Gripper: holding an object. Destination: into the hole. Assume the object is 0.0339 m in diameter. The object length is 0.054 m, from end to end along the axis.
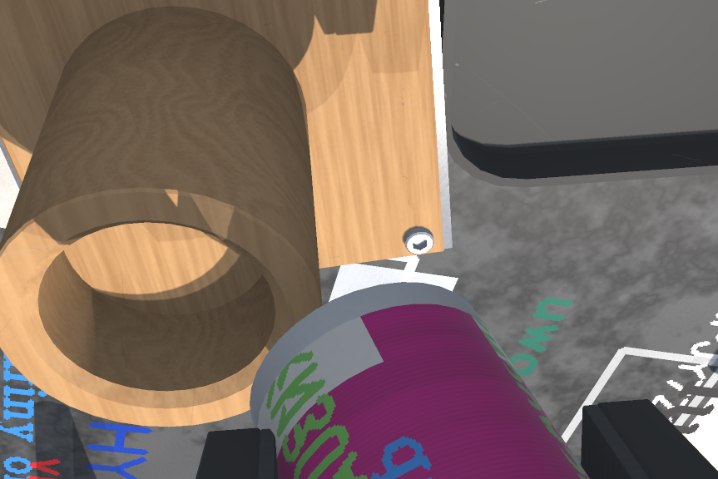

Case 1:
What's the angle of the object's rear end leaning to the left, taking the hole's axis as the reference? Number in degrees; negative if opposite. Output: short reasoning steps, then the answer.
Leading end at [364, 367]
10 mm back along its center line: [391, 422]
If it were straight, that would be at [372, 426]
The difference has a component of 19.7 px to the right
At about 7.69 px/mm, that's 19.7 / 7.69 = 2.6 mm
Its rear end leans asin(2.6 / 10) = 15° that way, so its leading end points to the left
Answer: -15

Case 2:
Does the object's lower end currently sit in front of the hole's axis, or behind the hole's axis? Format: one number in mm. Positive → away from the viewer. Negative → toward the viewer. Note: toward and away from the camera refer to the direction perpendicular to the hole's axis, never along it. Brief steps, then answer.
Leading end at [364, 367], hole at [156, 323]
Gap along the axis ≈ 11.1 mm
Pushed straight in, it lands at [357, 311]
Its miss has a component of 11.9 px toward the viewer
Scale that way ≈ 4.78 px/mm
Offset = 11.9 / 4.78 = 2.5 mm
Answer: -2.5

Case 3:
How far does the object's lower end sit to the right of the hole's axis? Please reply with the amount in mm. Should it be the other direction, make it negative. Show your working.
Leading end at [364, 367], hole at [156, 323]
Gap along the axis ≈ 11.1 mm
Pushed straight in, it lands at [357, 311]
Its miss has a component of 200.9 px to the right
Scale that way ≈ 6.74 px/mm
Offset = 200.9 / 6.74 = 29.8 mm
Answer: +29.8

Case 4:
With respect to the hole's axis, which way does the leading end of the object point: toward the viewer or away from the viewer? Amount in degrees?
2° away
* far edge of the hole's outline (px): [164, 400]
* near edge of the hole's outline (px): [147, 231]
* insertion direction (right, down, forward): [-0.03, -0.64, 0.77]
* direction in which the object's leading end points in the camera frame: [-0.29, -0.59, 0.75]
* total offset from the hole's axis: 29.9 mm
